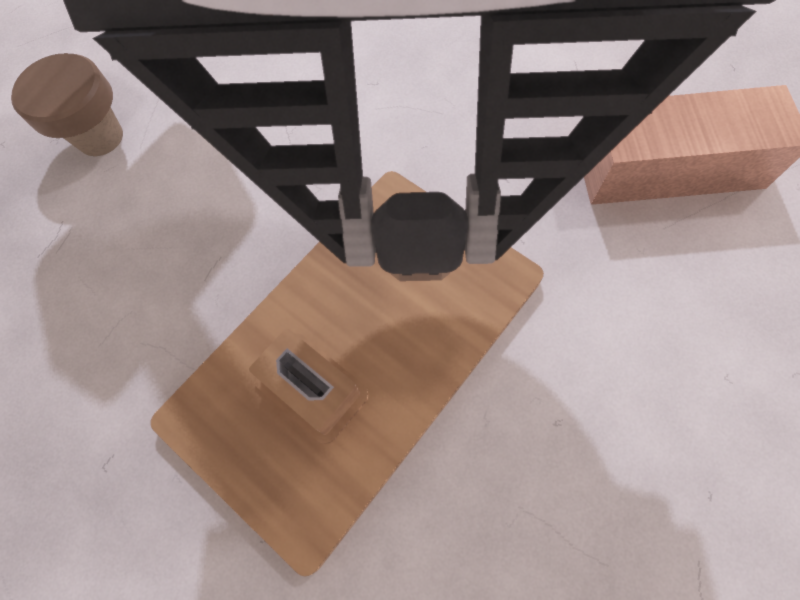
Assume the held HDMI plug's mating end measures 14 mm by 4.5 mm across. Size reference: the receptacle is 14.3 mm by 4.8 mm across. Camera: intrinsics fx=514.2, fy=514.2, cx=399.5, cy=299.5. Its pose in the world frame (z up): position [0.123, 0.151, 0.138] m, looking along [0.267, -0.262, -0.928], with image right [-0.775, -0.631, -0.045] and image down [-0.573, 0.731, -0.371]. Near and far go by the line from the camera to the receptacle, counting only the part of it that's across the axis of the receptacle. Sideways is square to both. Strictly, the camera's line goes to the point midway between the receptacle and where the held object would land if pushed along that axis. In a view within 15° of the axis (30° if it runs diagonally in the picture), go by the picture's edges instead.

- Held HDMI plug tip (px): (420, 272)
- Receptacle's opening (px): (301, 377)
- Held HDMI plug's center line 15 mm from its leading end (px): (419, 242)
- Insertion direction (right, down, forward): [0.04, 0.37, 0.93]
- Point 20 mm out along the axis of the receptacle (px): (279, 354)
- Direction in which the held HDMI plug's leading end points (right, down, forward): [0.04, 0.37, 0.93]
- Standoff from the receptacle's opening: 9.9 mm
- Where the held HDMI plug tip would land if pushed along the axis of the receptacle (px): (420, 288)
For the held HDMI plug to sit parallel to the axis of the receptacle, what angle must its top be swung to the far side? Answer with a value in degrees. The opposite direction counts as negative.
0.0
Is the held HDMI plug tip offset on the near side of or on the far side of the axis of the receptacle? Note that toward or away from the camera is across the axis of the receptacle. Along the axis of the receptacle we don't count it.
Far side
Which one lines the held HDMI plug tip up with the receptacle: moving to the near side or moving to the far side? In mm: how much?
Near side, 11.2 mm
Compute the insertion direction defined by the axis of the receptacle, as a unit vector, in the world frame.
[0.00, 0.00, -1.00]
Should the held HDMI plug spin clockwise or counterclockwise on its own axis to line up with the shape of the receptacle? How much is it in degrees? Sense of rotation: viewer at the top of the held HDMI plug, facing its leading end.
Clockwise, 39.3 degrees
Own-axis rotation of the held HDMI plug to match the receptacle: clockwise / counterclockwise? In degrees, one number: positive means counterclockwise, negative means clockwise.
-39.3
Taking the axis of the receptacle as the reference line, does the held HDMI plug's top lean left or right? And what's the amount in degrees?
0.0 degrees
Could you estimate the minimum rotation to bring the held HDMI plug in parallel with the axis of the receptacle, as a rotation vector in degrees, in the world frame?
[0, 0, 0]
